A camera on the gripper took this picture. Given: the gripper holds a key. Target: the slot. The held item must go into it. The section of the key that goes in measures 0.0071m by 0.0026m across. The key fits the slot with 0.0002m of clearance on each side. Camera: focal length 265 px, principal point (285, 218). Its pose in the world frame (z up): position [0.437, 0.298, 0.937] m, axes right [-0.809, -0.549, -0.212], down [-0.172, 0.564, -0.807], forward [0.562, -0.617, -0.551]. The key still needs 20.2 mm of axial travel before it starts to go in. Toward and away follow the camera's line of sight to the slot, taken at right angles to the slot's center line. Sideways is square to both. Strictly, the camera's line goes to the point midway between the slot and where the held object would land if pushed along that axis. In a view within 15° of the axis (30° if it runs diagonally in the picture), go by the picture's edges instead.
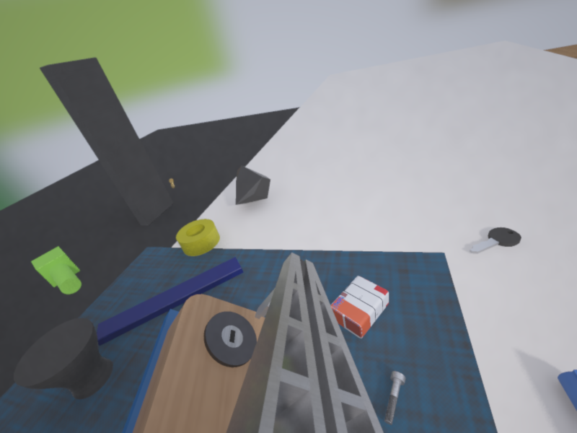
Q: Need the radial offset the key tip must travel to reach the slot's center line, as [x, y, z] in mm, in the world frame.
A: [1.8, 3.3, 3.4]
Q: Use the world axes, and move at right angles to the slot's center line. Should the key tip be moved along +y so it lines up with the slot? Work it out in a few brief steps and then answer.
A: Move right ≈ -3.3 mm, along [-0.80, 0.04, -0.60]
Move to the far side ≈ -3.8 mm, along [0.23, -0.90, -0.37]
y: -3.3 × 0.04 + -3.8 × -0.9 = 3.3 mm
Answer: Yes
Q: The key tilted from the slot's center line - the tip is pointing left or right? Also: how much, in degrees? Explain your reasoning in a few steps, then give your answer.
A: Tip at (257, 316)
30 mm back along its center line: (286, 283)
If it were straight, that would be at (286, 283)
The difference has a component of 0.0 px right
At about 2.04 px/mm, that's 0.0 / 2.04 = 0.0 mm
Its rear end leans asin(0.0 / 30) = 0° that way
Answer: 0 degrees
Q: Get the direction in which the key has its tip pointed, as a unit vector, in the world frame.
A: [0.56, 0.43, -0.71]
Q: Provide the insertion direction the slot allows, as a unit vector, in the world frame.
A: [0.56, 0.43, -0.71]
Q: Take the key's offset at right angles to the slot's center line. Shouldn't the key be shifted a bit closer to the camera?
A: Yes
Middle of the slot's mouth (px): (232, 336)
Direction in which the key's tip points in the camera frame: [-0.53, 0.72, 0.44]
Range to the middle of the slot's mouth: 16.8 cm
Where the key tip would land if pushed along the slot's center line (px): (240, 336)
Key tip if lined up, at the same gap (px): (249, 316)
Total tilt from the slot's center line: 0 degrees
